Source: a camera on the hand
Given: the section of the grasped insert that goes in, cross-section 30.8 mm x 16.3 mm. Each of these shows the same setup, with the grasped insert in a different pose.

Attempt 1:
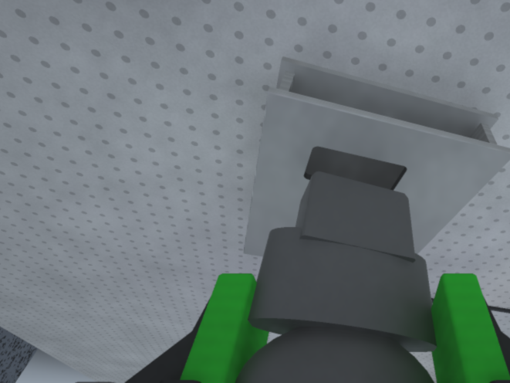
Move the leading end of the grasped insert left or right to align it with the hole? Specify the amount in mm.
0.1 mm left

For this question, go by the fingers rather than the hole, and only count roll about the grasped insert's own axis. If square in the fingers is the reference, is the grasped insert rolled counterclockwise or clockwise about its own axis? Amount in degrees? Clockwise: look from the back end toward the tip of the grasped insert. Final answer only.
20 degrees clockwise

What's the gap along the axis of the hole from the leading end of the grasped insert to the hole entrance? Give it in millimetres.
9.4 mm

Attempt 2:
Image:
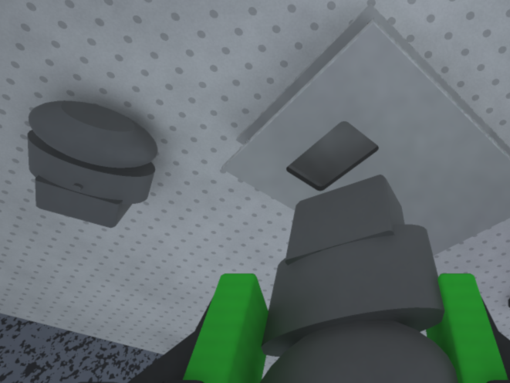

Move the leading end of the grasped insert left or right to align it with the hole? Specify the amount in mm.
6.9 mm left

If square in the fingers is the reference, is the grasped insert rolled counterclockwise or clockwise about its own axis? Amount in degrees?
24 degrees counterclockwise

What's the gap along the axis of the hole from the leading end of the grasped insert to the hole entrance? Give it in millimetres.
16.1 mm
